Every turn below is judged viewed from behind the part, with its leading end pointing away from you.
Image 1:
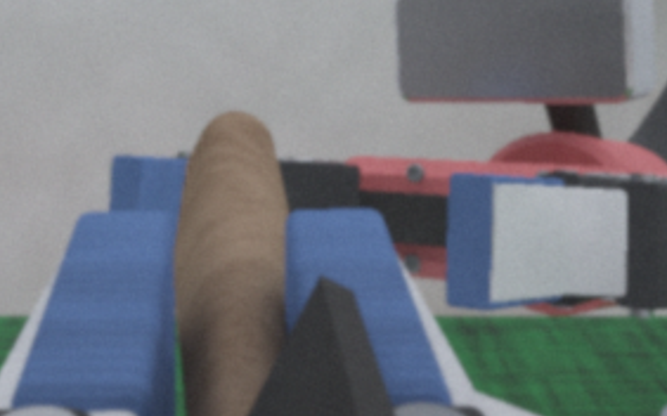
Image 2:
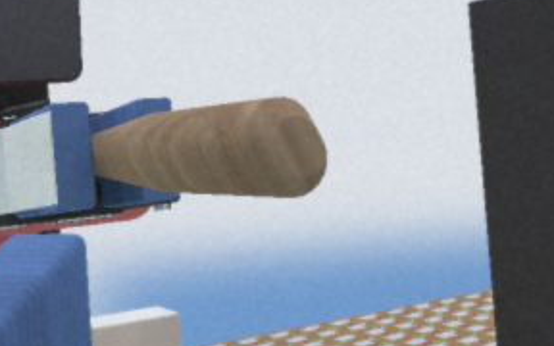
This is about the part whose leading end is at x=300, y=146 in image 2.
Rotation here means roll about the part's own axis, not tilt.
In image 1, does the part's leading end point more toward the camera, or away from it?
Away

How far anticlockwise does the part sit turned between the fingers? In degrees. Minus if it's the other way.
-27

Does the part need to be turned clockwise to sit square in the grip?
No
